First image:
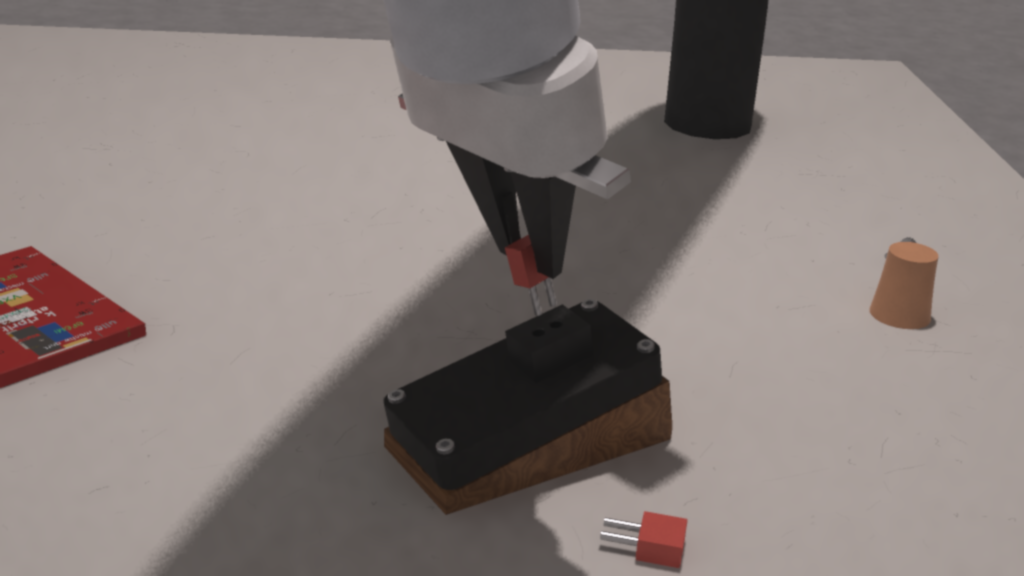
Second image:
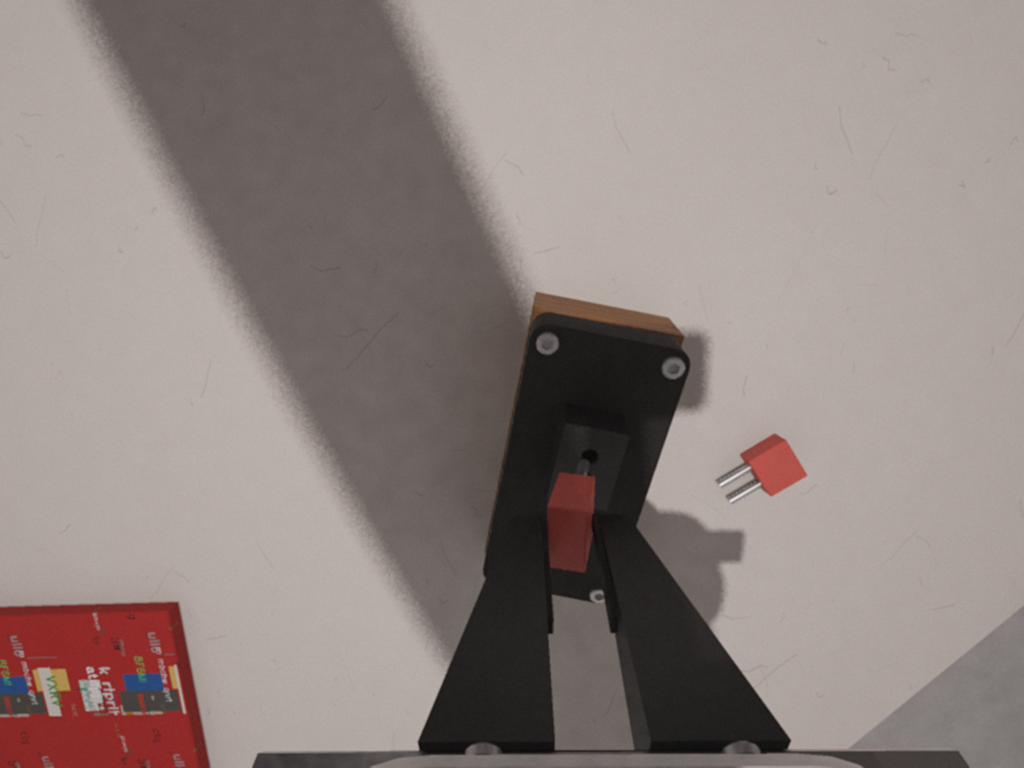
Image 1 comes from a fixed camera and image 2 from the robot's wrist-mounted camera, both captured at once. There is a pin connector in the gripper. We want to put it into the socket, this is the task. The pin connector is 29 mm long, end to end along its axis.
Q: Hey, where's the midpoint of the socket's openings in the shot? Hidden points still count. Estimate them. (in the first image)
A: (547, 327)
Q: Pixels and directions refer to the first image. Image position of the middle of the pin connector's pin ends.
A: (545, 309)
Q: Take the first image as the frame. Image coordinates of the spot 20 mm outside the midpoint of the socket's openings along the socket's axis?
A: (541, 284)
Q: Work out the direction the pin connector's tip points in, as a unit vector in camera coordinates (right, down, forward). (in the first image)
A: [0.23, 0.89, 0.40]
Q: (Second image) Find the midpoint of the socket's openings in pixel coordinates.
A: (586, 468)
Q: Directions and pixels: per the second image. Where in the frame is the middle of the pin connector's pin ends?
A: (583, 476)
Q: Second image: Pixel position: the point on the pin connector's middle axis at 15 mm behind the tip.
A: (575, 506)
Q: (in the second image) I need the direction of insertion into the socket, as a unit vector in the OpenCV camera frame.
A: [0.07, -0.38, 0.92]
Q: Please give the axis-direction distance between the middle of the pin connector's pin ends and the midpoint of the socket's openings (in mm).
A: 7 mm
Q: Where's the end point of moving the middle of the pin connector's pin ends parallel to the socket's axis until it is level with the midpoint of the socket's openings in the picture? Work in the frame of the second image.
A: (582, 463)
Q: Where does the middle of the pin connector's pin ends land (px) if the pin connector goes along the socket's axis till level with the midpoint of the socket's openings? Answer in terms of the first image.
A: (547, 324)
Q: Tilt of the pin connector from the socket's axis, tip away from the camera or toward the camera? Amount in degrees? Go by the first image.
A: Toward, 9.9°
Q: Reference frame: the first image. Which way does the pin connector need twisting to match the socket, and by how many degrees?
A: Clockwise, 11.7°
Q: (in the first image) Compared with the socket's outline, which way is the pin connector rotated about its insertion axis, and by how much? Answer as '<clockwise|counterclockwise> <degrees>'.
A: counterclockwise 11.7
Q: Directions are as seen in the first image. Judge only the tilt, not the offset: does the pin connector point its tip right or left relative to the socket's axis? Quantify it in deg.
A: Right, 5.7°
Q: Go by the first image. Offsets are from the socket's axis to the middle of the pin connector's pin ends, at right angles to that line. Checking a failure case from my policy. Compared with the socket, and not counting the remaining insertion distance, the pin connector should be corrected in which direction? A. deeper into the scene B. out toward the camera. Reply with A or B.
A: B
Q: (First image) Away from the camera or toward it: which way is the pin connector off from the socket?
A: away
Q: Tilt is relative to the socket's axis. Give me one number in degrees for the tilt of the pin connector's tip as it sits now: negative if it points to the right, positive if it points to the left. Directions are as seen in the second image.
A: -10.8°
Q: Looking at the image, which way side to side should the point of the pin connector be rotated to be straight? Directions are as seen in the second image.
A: Left
